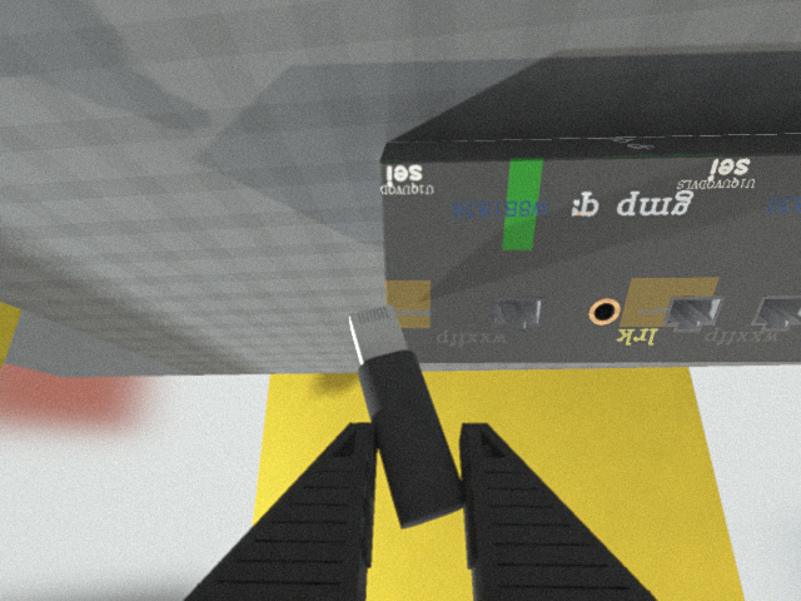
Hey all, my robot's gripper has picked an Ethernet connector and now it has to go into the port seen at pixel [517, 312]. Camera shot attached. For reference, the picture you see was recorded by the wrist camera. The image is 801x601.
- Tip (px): (370, 315)
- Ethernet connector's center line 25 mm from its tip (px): (398, 401)
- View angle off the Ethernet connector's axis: 58.7°
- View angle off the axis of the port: 32.3°
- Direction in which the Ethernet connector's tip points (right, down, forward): [-0.29, -0.80, 0.53]
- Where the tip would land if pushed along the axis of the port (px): (372, 304)
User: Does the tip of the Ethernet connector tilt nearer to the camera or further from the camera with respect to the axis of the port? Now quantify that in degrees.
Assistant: 30.7° nearer
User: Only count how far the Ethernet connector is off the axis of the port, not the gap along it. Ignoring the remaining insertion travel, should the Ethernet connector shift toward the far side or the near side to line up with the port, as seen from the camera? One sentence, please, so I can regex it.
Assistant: It should shift toward the far side.
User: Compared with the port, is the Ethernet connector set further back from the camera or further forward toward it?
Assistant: Further forward
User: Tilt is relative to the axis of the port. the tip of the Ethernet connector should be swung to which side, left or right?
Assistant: right
